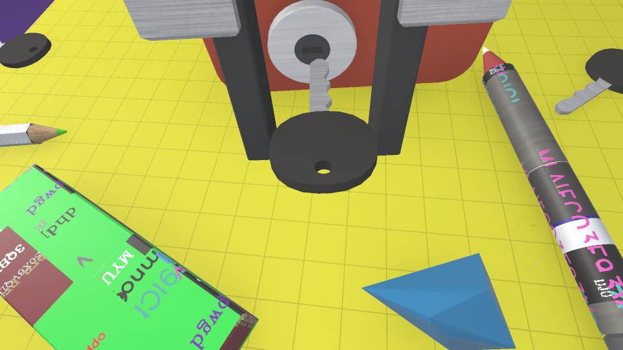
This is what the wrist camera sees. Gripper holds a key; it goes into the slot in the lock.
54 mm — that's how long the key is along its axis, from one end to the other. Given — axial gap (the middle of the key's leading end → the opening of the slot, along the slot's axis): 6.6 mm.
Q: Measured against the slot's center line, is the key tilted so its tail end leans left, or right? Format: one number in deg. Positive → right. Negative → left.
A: 0

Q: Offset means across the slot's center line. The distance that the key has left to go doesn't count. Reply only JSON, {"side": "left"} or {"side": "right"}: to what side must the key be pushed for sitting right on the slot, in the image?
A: {"side": "left"}

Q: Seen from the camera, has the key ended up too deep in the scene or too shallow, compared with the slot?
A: Too shallow

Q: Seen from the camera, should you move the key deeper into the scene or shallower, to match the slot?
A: Deeper

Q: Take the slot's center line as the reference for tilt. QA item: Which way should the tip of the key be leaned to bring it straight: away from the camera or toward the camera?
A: The tip should be leaned 12° toward the camera.

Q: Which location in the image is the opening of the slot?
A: (312, 50)

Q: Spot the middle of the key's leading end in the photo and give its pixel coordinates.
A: (319, 61)

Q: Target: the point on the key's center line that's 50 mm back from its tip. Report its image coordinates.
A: (323, 173)

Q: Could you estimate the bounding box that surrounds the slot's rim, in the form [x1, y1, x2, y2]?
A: [301, 46, 322, 54]

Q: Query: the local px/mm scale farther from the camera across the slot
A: 2.5

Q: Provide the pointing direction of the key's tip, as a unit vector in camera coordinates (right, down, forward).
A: [0.00, -0.74, 0.67]

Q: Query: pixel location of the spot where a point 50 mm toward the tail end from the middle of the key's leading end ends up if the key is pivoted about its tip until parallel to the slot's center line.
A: (325, 198)

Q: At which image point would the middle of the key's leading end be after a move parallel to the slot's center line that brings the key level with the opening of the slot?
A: (318, 48)
